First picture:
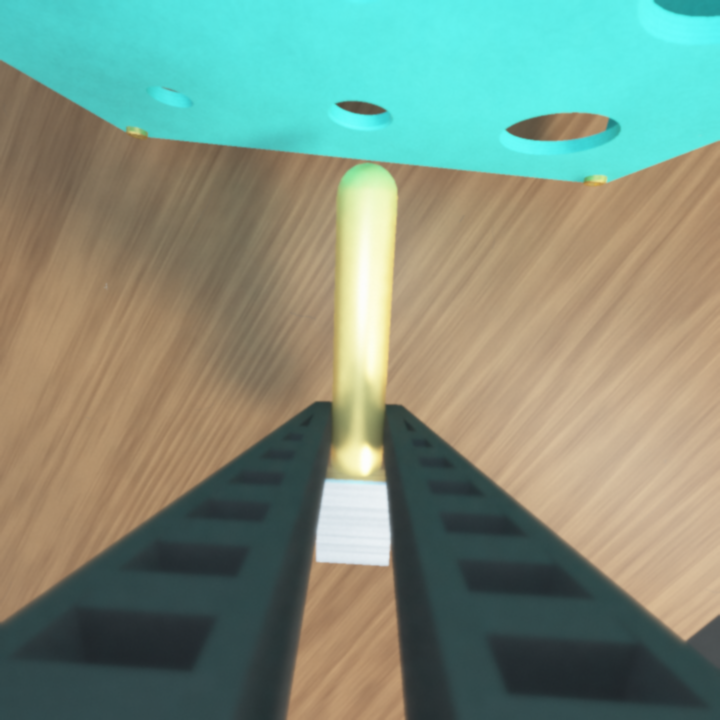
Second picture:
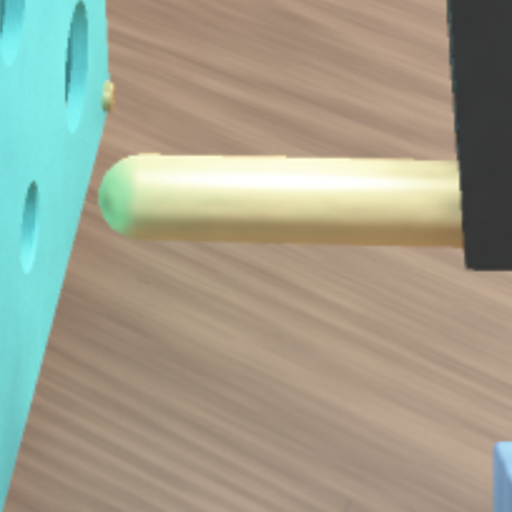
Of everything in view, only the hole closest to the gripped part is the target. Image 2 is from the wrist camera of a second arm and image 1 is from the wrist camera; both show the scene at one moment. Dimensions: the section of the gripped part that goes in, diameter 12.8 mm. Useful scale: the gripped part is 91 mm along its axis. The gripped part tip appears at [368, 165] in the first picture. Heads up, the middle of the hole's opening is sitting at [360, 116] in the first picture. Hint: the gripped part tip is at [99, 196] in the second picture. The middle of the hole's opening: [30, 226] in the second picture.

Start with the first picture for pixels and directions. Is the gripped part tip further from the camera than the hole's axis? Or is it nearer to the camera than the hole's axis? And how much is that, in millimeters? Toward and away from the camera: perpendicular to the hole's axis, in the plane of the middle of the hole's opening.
nearer, 4.6 mm
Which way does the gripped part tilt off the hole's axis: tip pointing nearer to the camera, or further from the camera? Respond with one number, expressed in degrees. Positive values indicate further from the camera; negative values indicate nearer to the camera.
0
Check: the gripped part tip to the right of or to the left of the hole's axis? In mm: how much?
right, 2.8 mm
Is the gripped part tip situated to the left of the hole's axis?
no
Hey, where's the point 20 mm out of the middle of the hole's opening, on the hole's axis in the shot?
[349, 216]
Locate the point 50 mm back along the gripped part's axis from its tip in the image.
[359, 393]
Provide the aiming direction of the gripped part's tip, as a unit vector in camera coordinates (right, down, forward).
[0.03, -0.97, -0.23]
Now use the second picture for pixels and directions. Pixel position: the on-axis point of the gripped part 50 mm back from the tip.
[437, 203]
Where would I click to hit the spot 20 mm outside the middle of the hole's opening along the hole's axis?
[161, 237]
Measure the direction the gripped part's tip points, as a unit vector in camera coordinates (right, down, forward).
[-0.99, -0.02, 0.11]
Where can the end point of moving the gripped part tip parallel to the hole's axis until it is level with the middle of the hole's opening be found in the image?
[32, 191]
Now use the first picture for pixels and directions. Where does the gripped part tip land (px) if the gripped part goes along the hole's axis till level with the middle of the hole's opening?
[374, 108]
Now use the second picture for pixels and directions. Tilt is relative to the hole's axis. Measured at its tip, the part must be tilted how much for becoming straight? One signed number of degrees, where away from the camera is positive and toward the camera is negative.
+3°
